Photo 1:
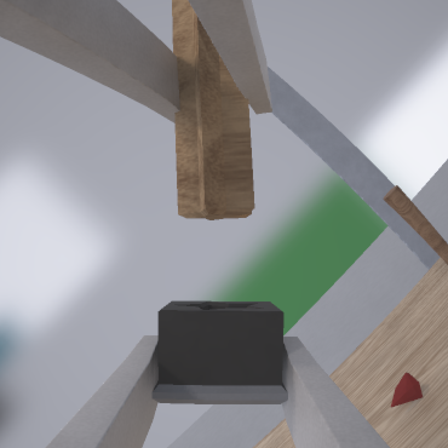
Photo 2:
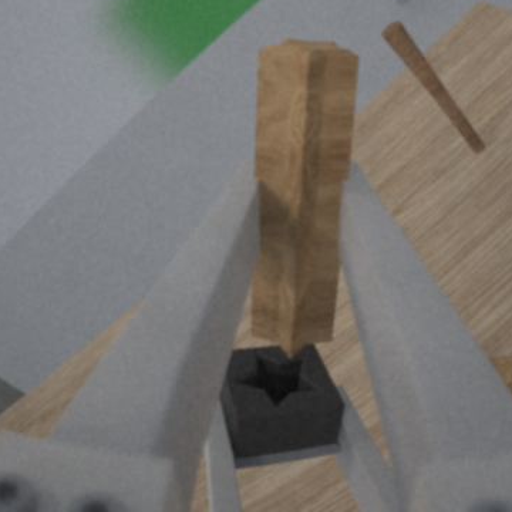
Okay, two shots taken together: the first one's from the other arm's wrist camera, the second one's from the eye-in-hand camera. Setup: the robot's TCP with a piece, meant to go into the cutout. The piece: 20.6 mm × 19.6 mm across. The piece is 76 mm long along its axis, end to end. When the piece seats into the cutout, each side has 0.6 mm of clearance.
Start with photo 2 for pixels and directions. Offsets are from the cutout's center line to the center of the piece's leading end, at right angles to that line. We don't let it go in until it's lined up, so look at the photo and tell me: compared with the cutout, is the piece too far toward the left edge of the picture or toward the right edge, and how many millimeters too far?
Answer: Toward the right edge, 2 mm
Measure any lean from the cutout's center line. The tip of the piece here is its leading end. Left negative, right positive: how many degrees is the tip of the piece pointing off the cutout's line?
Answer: 3°
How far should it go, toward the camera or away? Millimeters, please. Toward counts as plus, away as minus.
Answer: -8 mm
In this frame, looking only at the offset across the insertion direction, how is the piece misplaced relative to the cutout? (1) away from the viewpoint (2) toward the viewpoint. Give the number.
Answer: 2
